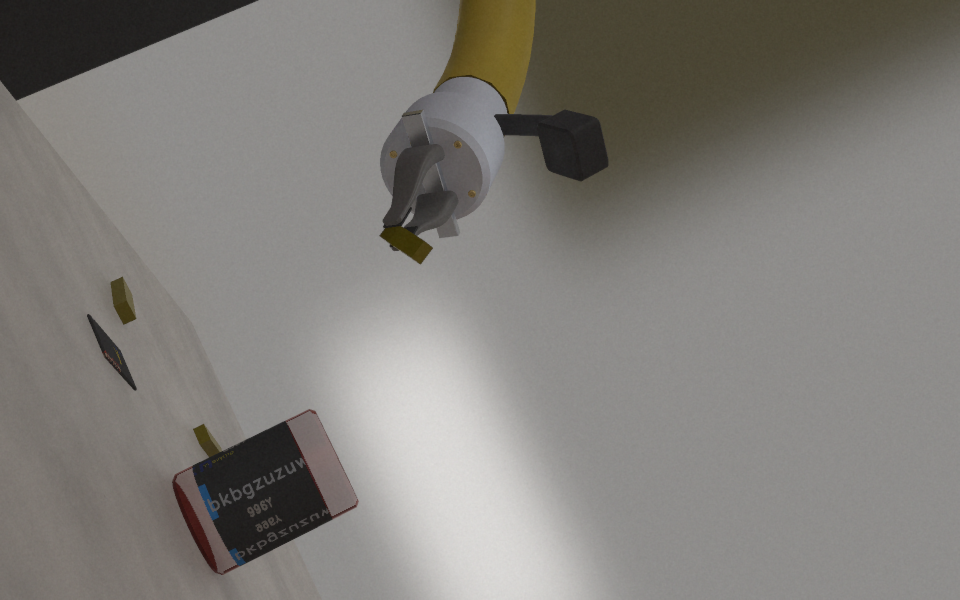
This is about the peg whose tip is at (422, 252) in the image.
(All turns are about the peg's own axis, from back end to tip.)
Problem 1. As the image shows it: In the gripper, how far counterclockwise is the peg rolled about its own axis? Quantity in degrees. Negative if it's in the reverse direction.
30
